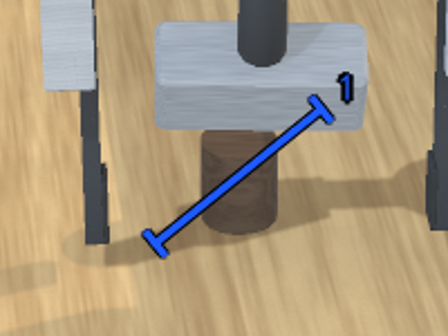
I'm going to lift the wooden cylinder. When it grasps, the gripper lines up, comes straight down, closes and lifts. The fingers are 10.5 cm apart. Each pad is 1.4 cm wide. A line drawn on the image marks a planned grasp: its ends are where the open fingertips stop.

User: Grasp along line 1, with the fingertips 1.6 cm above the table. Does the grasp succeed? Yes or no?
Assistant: Yes
